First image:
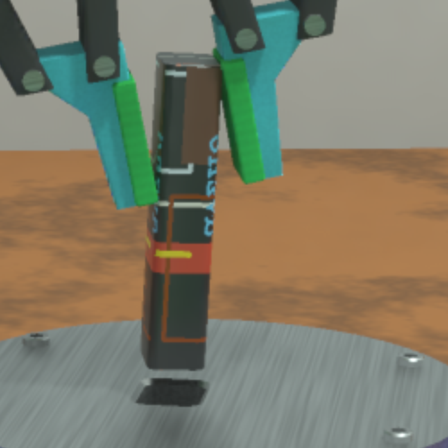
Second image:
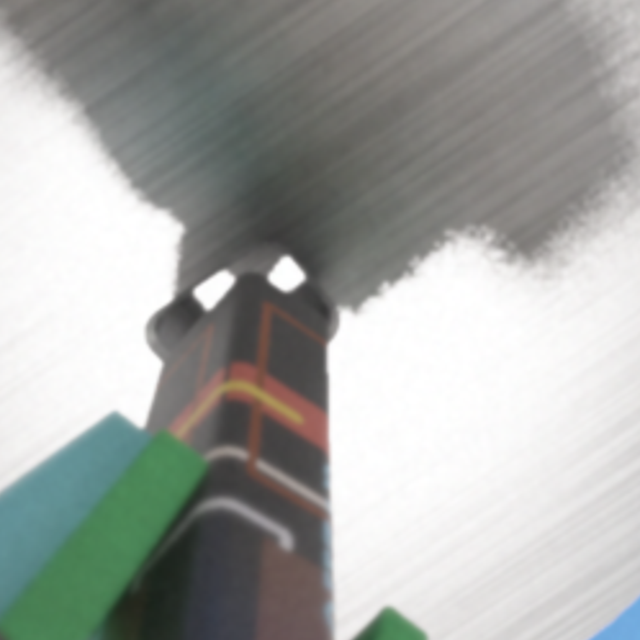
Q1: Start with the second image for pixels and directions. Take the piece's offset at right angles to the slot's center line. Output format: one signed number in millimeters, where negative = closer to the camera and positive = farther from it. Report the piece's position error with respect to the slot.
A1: -0.7

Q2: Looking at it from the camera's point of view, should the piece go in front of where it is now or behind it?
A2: behind

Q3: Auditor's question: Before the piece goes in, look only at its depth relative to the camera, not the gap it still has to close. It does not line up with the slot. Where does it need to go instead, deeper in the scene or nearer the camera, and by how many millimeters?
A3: Deeper in the scene, 0.7 mm

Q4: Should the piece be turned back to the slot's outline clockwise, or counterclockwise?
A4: clockwise

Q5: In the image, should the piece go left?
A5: Yes
